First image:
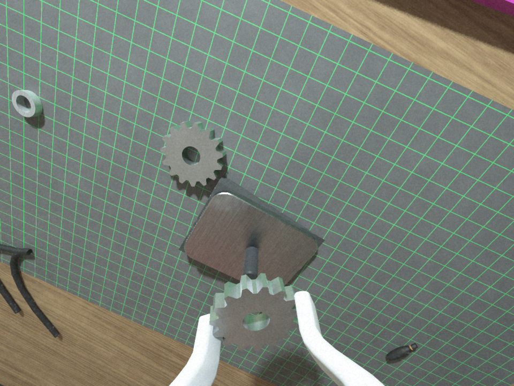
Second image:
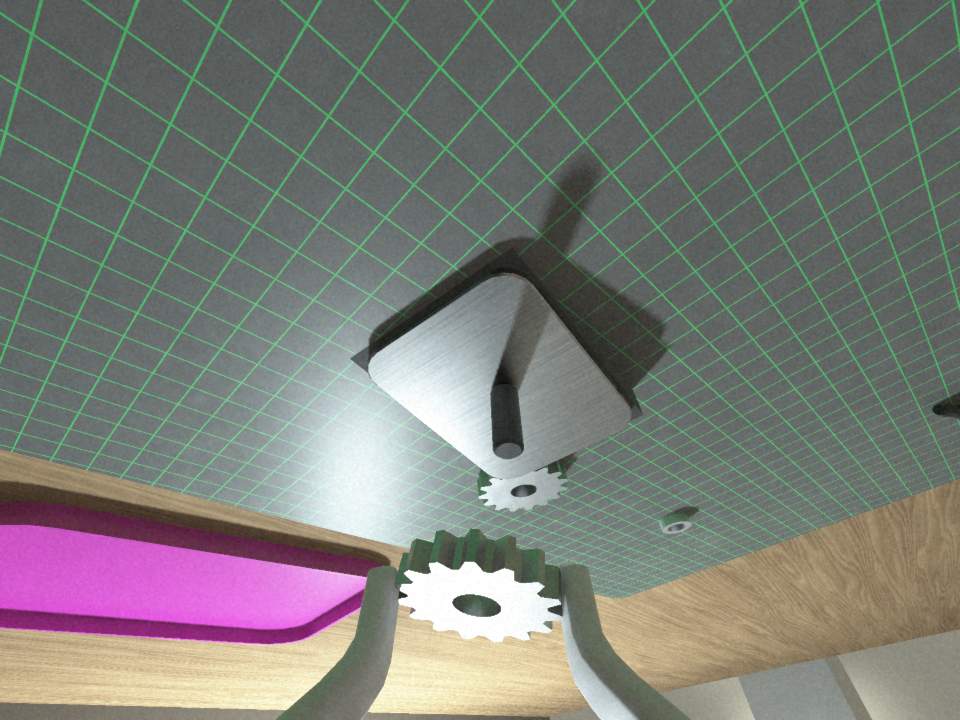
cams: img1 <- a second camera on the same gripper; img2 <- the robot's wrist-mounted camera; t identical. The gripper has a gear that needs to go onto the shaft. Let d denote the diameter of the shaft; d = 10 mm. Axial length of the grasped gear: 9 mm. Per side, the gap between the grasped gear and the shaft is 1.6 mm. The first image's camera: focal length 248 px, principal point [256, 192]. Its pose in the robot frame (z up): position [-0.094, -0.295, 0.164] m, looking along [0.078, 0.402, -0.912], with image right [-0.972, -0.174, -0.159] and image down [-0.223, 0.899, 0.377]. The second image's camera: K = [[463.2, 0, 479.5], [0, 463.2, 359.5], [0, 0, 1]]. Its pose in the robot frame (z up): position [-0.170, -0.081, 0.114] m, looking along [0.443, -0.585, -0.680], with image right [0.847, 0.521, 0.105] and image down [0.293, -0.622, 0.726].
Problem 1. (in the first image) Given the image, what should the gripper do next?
Swing the gear's tail end 7.8 degrees left and 2.1 degrees away from the camera, pivoting on its leading end. Shift the gear 3.6 mm left and 14.4 mm away from the camera. Then slide it straight on.
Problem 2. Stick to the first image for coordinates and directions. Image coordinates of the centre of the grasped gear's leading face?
[254, 306]
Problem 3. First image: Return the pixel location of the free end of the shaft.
[250, 277]
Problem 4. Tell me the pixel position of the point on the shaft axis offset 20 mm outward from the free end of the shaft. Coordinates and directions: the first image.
[248, 303]
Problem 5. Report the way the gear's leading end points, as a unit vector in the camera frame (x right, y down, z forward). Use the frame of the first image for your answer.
[-0.11, -0.42, 0.90]
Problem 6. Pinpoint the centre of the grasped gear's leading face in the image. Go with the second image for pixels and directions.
[480, 573]
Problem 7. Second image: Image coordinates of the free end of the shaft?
[508, 451]
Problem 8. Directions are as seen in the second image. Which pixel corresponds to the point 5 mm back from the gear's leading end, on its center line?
[478, 592]
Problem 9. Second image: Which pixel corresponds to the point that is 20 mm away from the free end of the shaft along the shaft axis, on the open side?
[512, 507]
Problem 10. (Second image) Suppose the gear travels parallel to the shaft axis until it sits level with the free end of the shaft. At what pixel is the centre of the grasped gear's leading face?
[479, 474]
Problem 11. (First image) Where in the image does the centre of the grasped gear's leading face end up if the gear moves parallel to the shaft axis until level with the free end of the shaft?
[256, 261]
